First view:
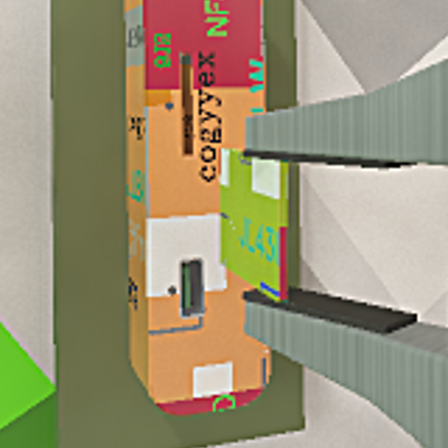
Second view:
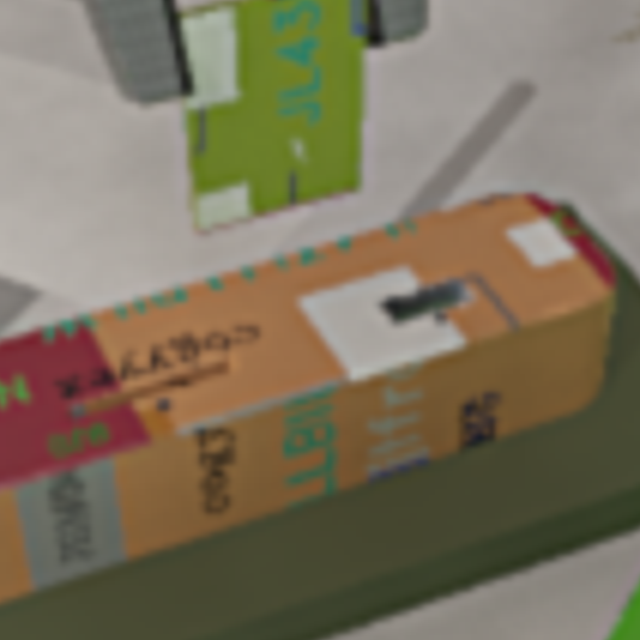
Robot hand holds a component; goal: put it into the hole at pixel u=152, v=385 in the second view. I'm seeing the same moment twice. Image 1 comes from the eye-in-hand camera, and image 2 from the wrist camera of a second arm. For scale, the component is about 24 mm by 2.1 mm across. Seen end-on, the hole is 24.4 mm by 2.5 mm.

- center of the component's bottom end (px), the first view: [224, 205]
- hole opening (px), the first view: [188, 105]
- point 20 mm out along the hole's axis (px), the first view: [214, 106]
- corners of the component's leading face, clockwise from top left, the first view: [219, 148], [229, 147], [228, 262], [219, 263]
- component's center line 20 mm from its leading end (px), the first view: [258, 220]
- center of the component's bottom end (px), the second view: [278, 208]
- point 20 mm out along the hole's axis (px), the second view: [140, 274]
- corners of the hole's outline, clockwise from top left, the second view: [68, 405], [228, 356], [234, 366], [74, 415]
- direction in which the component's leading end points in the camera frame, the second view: [0.05, 0.69, 0.72]
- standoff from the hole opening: 23.7 mm
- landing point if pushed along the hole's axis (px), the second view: [283, 342]
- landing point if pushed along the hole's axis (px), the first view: [192, 191]
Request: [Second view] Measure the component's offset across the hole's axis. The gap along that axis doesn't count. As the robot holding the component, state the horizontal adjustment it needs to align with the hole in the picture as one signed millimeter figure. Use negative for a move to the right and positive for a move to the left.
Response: +19.2 mm
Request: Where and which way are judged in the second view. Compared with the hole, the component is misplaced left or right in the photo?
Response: Right
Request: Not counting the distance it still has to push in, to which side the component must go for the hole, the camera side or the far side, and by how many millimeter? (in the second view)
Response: To the camera side, 7.5 mm.
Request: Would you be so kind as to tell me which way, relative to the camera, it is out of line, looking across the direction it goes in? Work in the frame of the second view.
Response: Away from the camera
